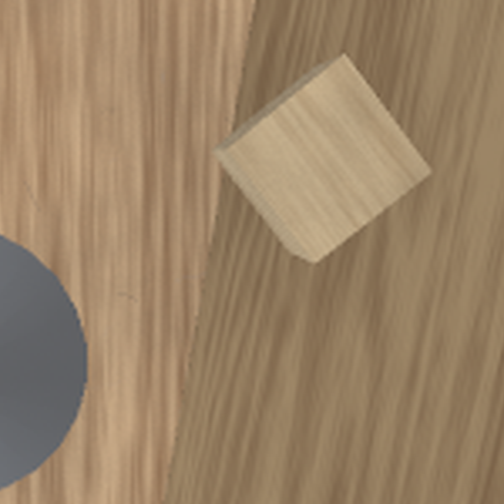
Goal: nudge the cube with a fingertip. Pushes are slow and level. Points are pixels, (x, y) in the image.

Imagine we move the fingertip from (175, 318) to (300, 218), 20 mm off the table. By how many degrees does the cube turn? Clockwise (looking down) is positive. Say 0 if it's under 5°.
-19

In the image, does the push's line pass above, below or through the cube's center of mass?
Below it

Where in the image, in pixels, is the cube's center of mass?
(314, 160)
